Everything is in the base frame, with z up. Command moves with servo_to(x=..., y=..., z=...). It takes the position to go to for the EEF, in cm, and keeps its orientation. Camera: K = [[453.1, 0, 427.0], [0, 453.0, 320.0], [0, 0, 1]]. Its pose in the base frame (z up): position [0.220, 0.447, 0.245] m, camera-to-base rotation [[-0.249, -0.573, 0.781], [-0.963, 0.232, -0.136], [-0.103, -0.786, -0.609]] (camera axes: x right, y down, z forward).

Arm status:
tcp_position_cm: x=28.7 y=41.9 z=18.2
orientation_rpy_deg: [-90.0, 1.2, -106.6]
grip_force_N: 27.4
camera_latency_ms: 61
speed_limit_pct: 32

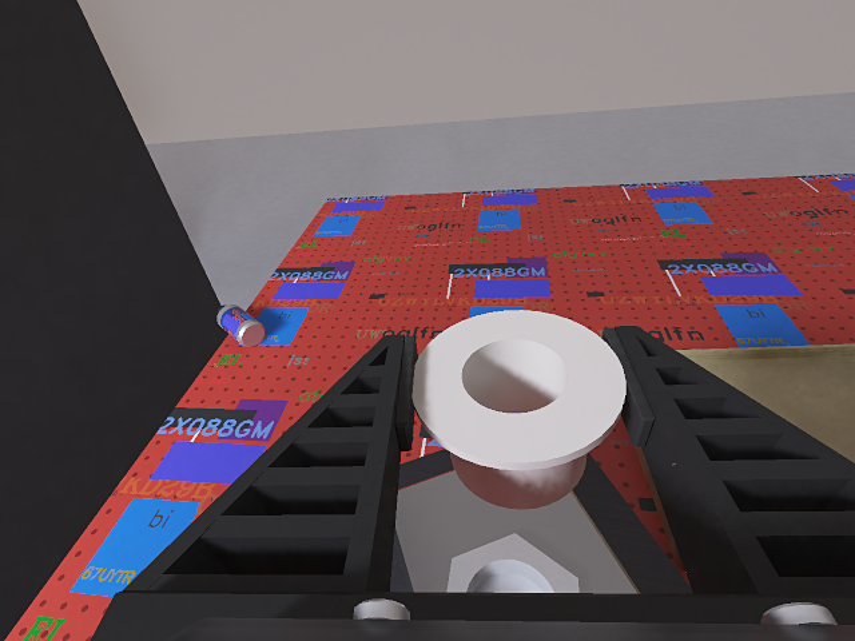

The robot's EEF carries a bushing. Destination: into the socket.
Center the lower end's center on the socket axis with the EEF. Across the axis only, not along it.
servo_to(x=28.5, y=42.0, z=18.2)
